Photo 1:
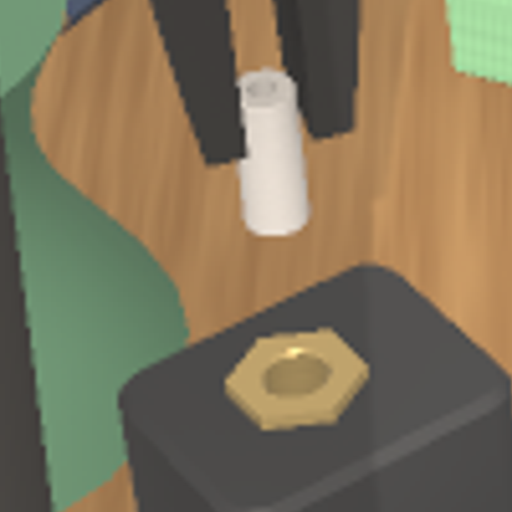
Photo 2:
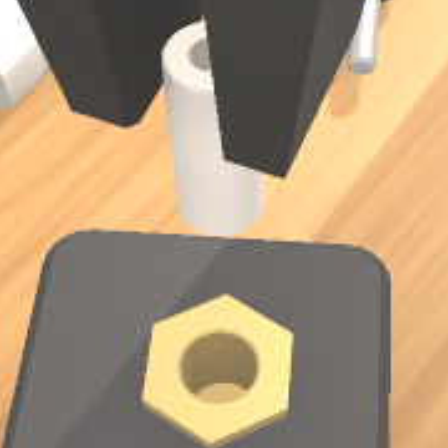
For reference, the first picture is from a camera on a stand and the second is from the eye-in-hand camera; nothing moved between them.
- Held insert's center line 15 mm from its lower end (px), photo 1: (264, 108)
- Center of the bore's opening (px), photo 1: (295, 373)
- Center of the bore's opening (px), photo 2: (218, 365)
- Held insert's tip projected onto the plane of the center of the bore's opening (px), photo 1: (302, 389)
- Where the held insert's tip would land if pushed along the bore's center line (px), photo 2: (229, 340)
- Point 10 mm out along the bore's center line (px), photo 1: (285, 305)
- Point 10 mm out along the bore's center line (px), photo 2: (214, 317)
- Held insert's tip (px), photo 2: (221, 200)
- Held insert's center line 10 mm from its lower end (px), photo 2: (216, 123)
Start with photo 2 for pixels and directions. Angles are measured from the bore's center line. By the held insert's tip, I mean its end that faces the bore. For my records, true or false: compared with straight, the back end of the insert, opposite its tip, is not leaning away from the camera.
False
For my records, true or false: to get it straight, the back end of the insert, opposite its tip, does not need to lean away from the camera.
True
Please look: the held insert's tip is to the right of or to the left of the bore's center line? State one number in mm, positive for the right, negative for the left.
1
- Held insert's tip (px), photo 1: (276, 215)
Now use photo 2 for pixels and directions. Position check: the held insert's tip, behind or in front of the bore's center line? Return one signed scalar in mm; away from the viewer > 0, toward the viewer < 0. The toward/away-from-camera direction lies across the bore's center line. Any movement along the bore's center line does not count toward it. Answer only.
3
